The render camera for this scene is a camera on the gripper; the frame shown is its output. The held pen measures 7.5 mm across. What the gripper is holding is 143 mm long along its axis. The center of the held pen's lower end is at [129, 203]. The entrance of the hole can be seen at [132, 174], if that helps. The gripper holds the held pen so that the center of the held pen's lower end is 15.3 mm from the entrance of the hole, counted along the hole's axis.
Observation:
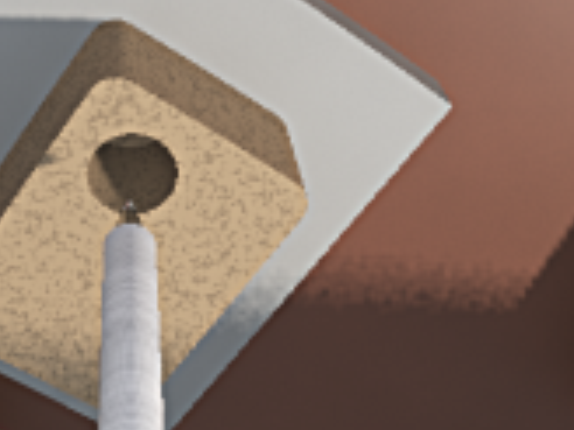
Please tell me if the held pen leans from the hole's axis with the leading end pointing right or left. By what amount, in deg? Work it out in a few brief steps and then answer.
Leading end at [129, 203]
50 mm back along its center line: [130, 395]
If it were straight, that would be at [134, 395]
The difference has a component of 4.0 px left
At about 8.32 px/mm, that's 4.0 / 8.32 = 0.5 mm
Its rear end leans asin(0.5 / 50) = 1° that way, so its leading end points right
Final answer: right, 1°
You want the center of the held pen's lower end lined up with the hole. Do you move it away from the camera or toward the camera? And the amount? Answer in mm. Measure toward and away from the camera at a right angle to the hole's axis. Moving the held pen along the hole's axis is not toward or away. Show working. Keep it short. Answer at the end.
Leading end at [129, 203], hole at [132, 174]
Gap along the axis ≈ 15.3 mm
Pushed straight in, it lands at [127, 159]
Its miss has a component of 14.8 px toward the camera
Scale that way ≈ 5.45 px/mm
Offset = 14.8 / 5.45 = 2.7 mm
Final answer: away, 2.7 mm
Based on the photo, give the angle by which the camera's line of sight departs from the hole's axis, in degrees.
26°
